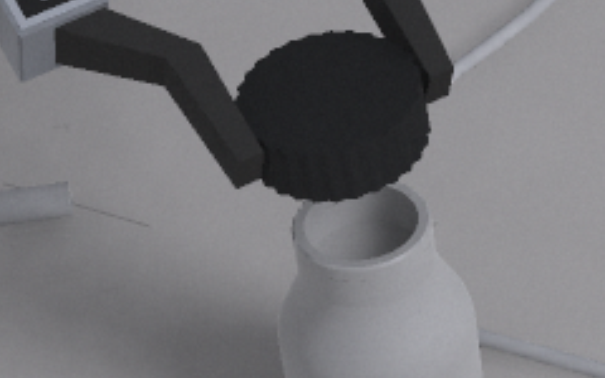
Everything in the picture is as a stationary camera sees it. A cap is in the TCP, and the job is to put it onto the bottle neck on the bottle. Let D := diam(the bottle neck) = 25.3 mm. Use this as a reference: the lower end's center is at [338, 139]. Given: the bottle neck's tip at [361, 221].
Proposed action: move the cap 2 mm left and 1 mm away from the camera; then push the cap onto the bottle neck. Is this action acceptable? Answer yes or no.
No. That move goes the wrong way. Swing the cap's top 3° right, pivoting on its lower end. Move the cap 2 mm right and 1 mm away from the camera. Then slide it straight on.
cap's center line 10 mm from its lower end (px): [329, 96]
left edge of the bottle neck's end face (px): [294, 231]
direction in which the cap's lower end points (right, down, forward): [0.07, 0.69, 0.73]
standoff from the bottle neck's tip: 21 mm
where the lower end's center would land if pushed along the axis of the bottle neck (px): [352, 225]
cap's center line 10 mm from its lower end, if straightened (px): [332, 95]
